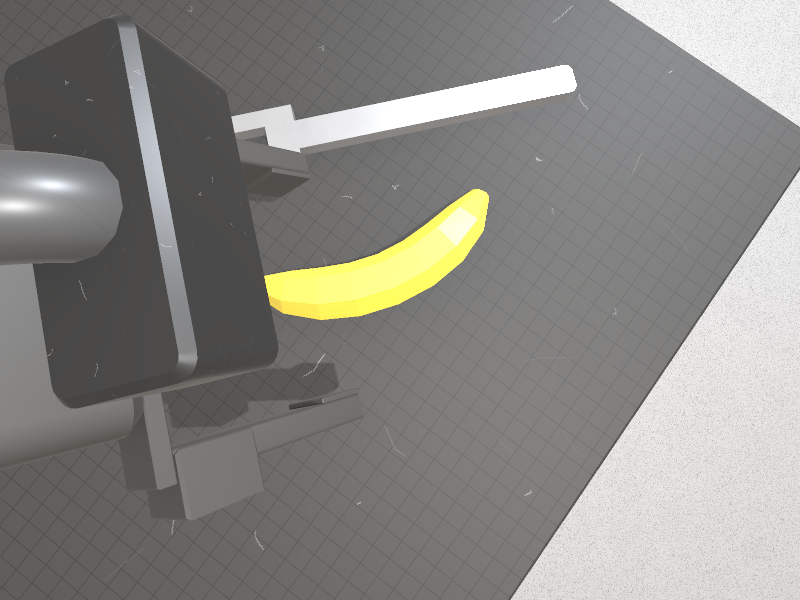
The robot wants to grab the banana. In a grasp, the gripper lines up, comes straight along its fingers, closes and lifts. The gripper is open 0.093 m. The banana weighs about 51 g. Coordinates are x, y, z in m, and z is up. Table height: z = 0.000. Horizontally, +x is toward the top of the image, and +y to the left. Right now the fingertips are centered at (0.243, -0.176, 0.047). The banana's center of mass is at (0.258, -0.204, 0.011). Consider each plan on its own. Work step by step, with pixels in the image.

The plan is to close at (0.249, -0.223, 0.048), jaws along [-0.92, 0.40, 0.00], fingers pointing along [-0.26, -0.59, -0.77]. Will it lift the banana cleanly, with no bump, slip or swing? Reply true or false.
Open fingertips: (382, 370) and (465, 180)
Their height above the table: 0.048 m
Way in: clear.
Between the pads: nothing. They close 0.023 m short of it.
Answer: false

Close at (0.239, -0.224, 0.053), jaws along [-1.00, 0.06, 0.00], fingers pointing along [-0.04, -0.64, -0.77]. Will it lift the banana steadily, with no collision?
Open fingertips: (421, 404) and (434, 189)
Their height above the table: 0.053 m
Way in: clear.
Between the pads: nothing. They close 0.029 m short of it.
Answer: No

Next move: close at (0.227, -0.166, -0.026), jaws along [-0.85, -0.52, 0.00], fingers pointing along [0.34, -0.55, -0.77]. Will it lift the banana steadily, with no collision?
Open fingertips: (280, 265) and (361, 401)
Their height above the table: -0.026 m
Way in: a finger hits the table at (301, 444).
Answer: No
